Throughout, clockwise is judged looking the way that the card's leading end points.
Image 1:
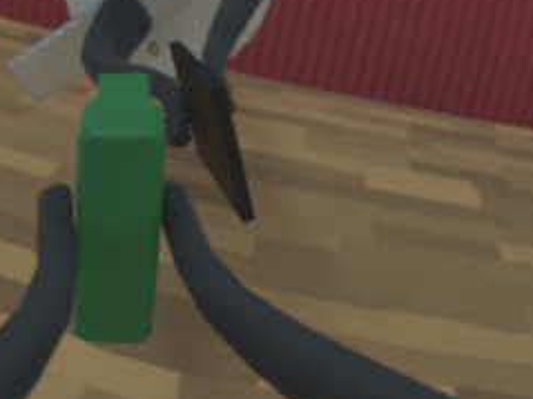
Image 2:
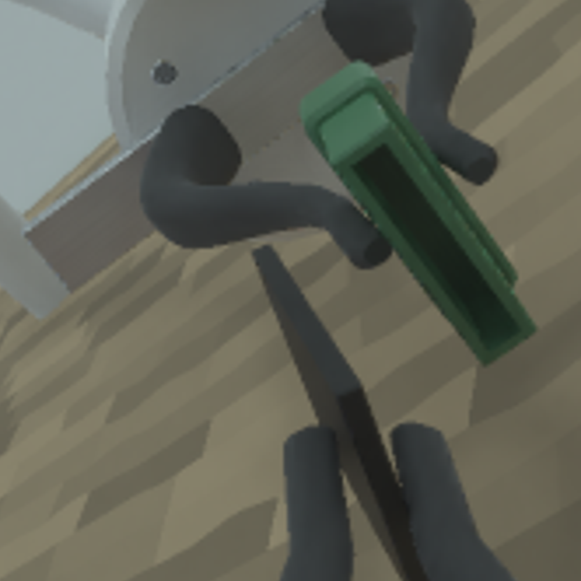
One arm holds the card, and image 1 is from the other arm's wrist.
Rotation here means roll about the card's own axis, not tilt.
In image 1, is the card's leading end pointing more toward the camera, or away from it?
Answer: toward
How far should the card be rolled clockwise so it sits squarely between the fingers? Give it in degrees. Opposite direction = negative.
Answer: 19.8
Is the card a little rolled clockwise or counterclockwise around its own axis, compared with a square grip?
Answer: counterclockwise
